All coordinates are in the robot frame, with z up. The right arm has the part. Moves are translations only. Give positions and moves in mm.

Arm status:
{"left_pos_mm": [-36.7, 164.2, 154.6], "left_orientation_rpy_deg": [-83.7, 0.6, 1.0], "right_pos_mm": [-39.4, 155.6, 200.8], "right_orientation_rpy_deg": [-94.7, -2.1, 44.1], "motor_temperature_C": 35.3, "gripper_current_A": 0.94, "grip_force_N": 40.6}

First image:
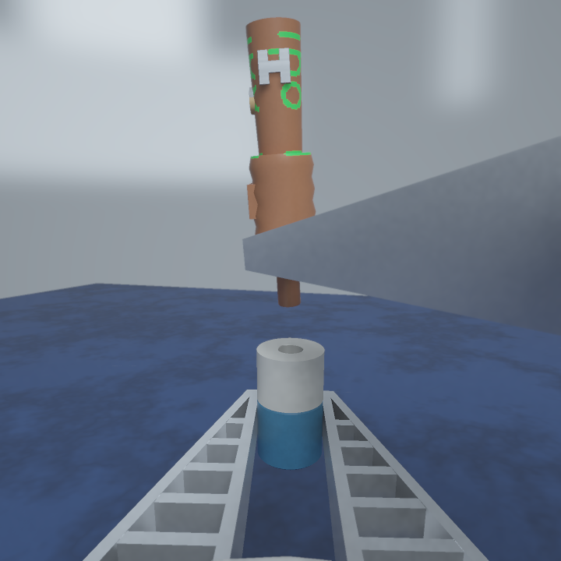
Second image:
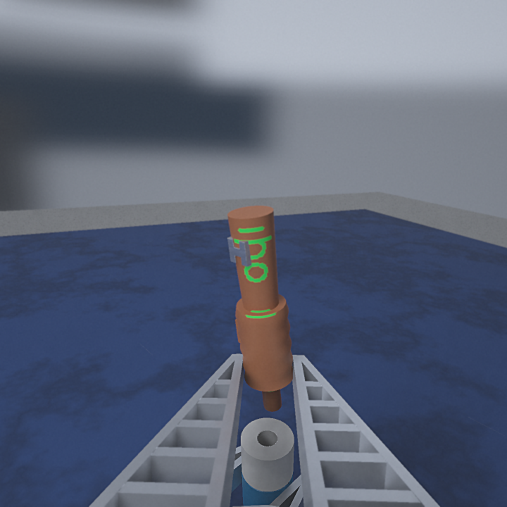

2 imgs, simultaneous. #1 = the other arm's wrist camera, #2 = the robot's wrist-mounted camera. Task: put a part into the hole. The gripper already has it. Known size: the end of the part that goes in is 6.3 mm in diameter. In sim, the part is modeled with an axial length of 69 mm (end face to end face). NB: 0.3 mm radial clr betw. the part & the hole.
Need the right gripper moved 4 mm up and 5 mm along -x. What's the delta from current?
[-5.0, 0.0, 4.0]
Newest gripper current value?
0.94 A
